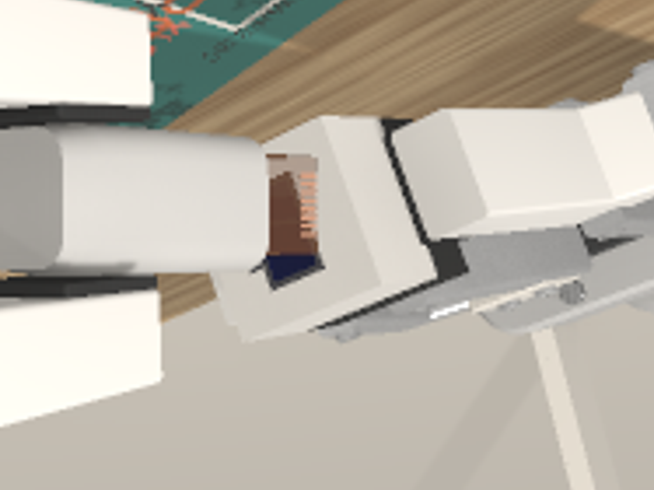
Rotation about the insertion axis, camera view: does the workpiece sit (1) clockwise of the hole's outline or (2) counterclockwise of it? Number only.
1
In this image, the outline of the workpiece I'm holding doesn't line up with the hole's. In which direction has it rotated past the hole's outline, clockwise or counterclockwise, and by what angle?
Clockwise, 20.1°.
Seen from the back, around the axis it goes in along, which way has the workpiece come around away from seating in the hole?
Clockwise
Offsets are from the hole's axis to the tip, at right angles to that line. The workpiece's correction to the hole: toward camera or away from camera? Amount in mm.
Away from camera, 11.4 mm.
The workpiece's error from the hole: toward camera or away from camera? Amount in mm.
Toward camera, 11.4 mm.
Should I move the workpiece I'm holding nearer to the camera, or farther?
I should move it farther.
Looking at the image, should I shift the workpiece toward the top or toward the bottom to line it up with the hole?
Shift it toward the bottom of the image.
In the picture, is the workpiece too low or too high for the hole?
It's too high in the picture.
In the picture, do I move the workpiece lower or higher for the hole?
Move it lower in the picture.
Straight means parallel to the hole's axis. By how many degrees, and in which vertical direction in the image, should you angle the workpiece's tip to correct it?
2.4° up
